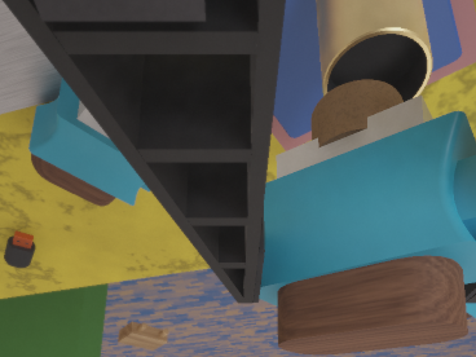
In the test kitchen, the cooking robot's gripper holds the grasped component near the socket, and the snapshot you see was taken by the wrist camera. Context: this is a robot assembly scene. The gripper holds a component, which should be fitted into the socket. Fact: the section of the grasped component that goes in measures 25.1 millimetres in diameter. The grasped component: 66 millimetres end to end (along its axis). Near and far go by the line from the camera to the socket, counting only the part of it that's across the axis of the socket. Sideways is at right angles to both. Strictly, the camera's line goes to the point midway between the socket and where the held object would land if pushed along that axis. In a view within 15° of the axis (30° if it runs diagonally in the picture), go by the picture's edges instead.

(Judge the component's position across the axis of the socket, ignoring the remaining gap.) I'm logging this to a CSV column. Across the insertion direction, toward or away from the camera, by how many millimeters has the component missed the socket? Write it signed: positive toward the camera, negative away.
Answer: 3.2

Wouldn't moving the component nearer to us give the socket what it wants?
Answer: No

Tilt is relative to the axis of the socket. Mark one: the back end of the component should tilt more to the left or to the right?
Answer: right

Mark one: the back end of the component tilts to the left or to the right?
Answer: left

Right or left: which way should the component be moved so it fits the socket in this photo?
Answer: right

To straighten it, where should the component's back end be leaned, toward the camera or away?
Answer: It should be leaned toward the camera.

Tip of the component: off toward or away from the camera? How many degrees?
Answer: Toward, 9°

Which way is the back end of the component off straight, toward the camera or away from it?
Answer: Away from the camera, by 9°.
